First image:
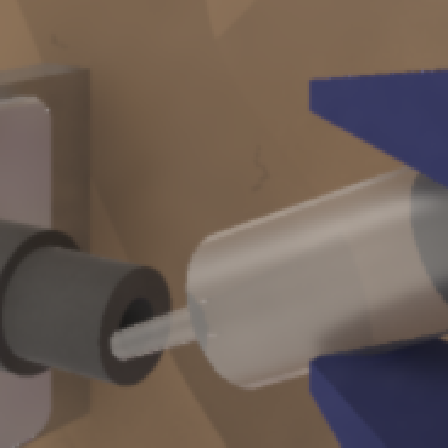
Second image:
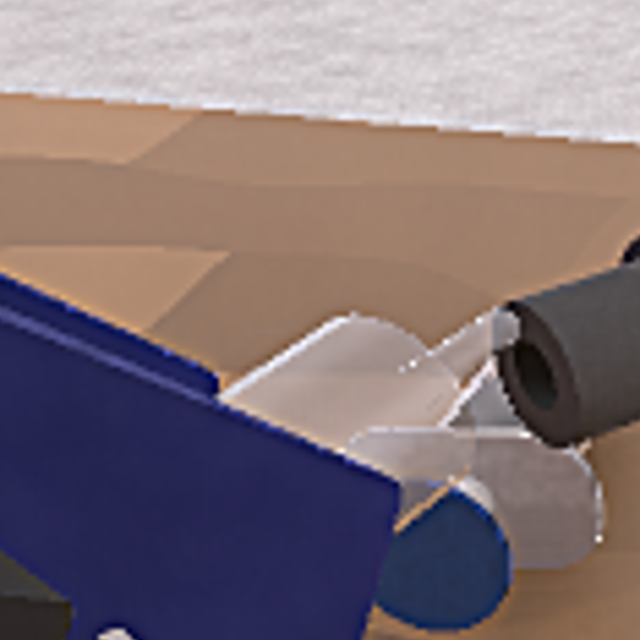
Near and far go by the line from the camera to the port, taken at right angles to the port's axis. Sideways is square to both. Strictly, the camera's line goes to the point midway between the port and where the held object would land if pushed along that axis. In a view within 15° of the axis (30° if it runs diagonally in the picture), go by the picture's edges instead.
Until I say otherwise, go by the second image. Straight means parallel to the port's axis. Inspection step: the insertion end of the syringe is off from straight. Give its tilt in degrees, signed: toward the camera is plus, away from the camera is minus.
-21°

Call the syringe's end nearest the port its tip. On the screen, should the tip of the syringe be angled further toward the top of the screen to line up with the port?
No

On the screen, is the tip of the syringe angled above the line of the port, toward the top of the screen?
Yes

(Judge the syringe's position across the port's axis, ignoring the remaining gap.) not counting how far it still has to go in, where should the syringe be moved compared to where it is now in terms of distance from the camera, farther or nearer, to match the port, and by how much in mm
farther, 2.0 mm

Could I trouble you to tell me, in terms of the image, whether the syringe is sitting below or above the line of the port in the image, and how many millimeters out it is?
Above, 5.1 mm

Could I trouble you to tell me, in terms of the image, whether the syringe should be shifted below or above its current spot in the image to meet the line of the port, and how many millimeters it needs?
Below, 5.1 mm
